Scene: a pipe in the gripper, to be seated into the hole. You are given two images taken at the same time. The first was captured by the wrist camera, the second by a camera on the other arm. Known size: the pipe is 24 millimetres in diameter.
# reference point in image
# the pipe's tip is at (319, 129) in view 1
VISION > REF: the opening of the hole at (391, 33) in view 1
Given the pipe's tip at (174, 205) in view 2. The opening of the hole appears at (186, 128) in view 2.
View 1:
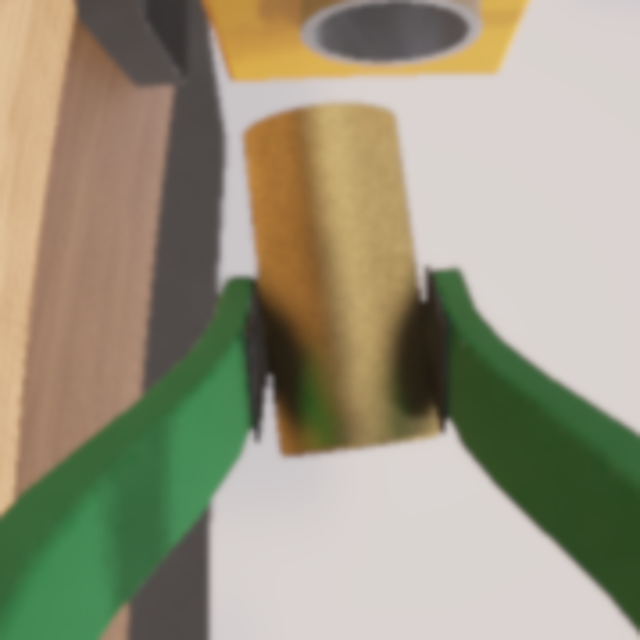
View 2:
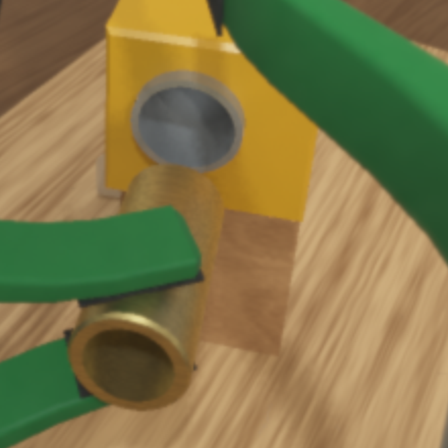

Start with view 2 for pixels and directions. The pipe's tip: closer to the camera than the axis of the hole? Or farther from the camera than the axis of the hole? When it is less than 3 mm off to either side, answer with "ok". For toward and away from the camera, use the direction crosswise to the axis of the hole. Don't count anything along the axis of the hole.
Farther
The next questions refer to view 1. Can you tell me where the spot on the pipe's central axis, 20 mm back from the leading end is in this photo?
(335, 255)
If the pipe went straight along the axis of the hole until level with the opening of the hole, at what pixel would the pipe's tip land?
(317, 37)
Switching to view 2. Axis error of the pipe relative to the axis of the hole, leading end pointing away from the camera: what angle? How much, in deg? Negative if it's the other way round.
+5
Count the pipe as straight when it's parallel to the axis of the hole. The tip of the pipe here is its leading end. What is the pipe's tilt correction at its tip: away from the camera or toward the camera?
The tip needs 5° toward the camera.
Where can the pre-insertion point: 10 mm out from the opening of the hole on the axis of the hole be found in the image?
(178, 153)
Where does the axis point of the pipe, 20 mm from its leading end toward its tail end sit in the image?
(158, 262)
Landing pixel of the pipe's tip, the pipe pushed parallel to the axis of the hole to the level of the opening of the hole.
(185, 164)
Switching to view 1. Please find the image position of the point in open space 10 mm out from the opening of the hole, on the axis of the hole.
(394, 92)
